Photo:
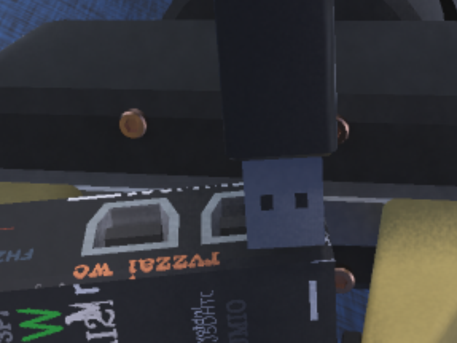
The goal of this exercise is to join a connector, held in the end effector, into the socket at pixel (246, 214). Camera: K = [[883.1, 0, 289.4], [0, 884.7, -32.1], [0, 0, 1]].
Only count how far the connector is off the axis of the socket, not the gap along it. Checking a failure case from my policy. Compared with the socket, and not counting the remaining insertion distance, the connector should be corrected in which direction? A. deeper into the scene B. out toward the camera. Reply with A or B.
A
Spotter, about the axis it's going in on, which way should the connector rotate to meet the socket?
Counterclockwise
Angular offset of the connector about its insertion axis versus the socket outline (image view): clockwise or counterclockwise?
clockwise
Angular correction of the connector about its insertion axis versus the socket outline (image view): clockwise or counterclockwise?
counterclockwise
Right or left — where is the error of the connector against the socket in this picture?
Right
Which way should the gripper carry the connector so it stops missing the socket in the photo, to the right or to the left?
It should carry it to the left.
